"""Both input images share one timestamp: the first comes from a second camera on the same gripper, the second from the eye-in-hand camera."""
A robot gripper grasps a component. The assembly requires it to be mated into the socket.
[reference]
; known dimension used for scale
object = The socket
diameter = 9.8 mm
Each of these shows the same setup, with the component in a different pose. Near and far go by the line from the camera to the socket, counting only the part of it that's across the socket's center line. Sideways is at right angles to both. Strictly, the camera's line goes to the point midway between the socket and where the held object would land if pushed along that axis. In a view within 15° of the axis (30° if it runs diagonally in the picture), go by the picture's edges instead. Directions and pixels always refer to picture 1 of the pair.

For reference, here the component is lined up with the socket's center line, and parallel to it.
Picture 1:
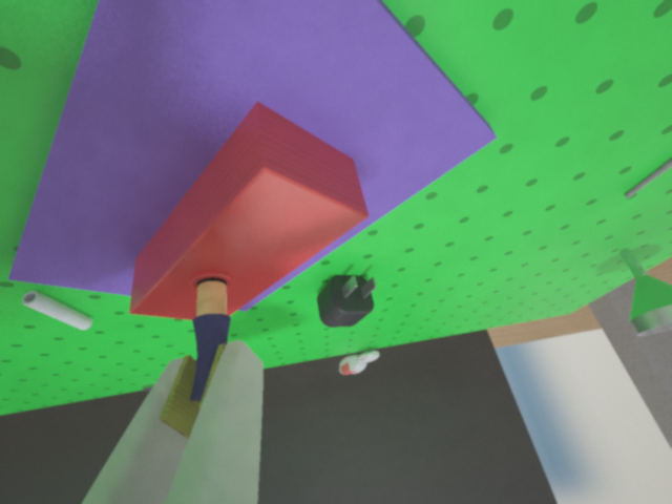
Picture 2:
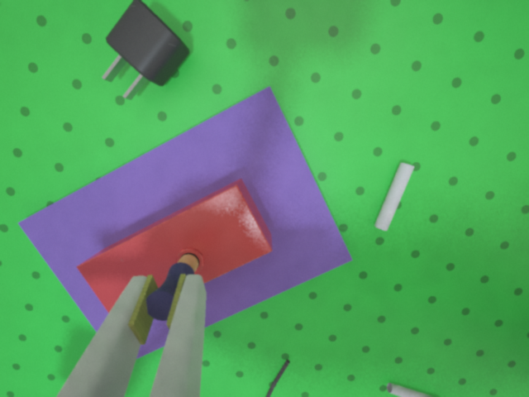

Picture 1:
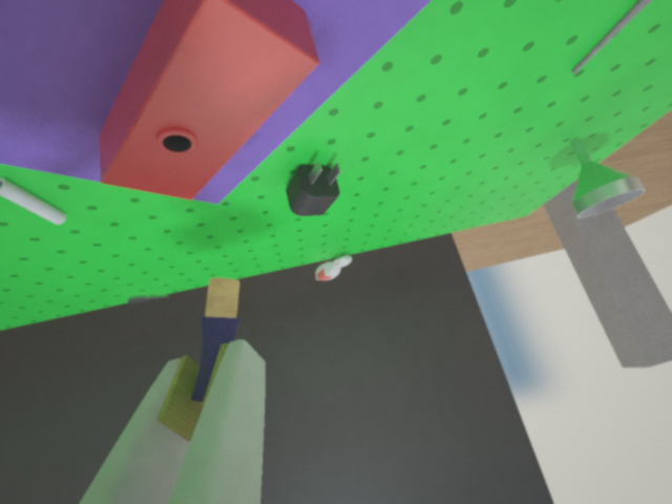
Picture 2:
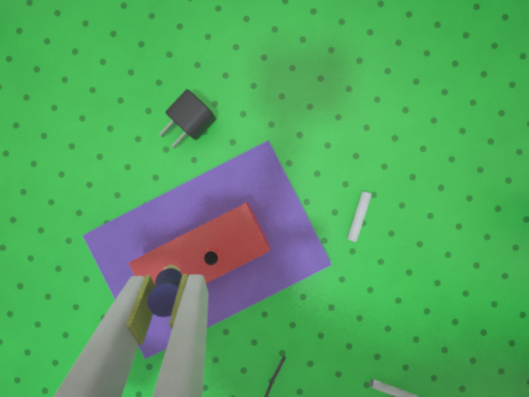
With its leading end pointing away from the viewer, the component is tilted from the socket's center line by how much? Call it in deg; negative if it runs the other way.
-10
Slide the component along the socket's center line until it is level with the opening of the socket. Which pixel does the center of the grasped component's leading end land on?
x=204, y=141

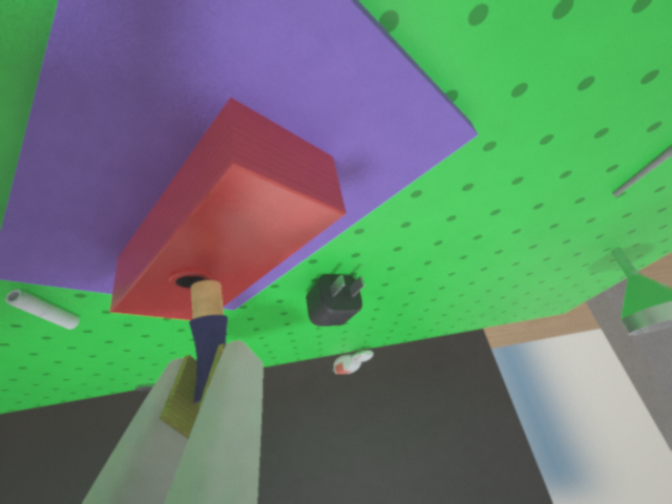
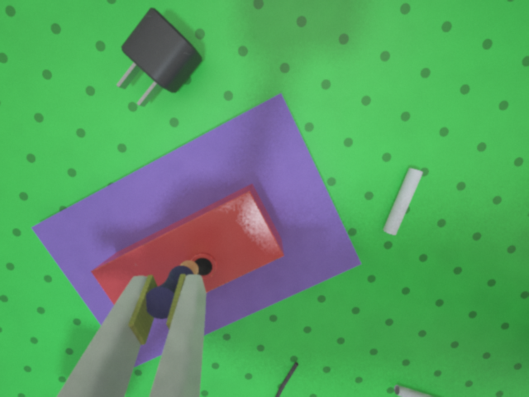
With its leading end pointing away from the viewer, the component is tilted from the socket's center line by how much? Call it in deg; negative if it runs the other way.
-6
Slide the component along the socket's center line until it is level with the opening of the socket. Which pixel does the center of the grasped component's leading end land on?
x=206, y=277

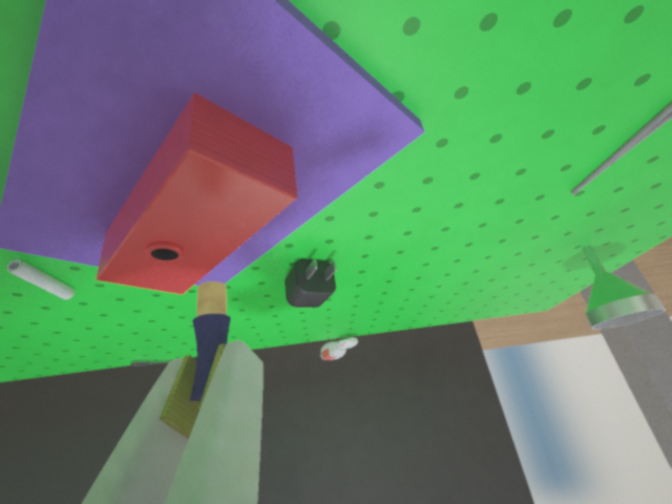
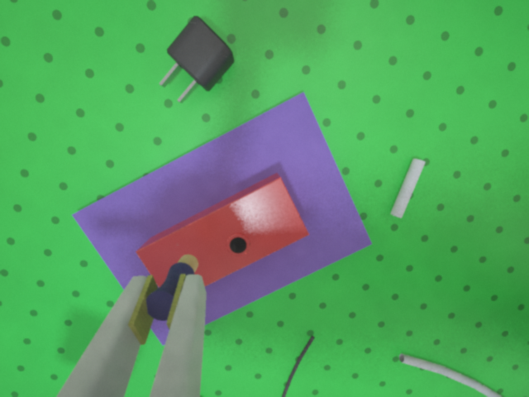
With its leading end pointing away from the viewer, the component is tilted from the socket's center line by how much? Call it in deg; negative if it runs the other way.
2
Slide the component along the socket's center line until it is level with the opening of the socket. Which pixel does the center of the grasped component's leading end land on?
x=214, y=237

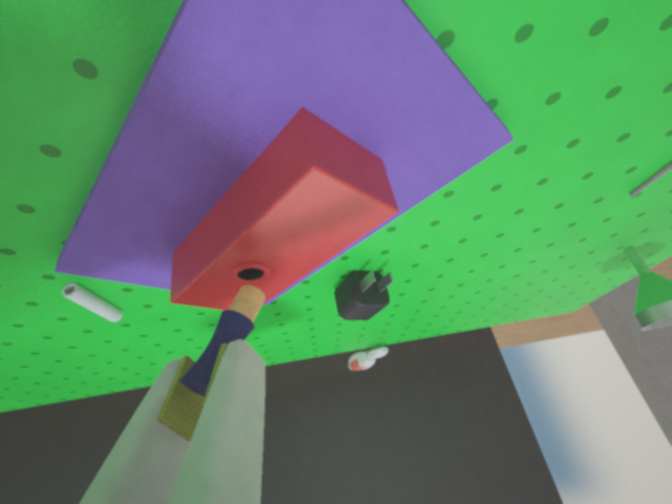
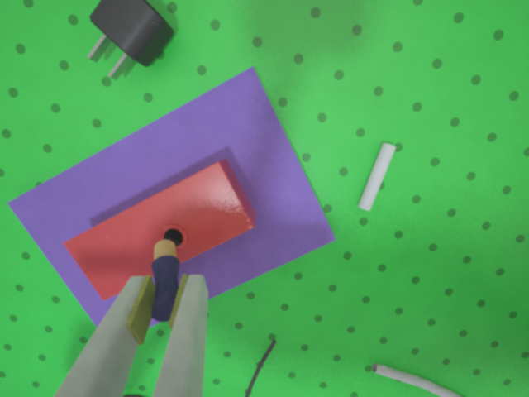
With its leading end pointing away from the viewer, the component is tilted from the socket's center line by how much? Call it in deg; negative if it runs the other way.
10
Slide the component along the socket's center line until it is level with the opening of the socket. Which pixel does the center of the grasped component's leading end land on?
x=252, y=272
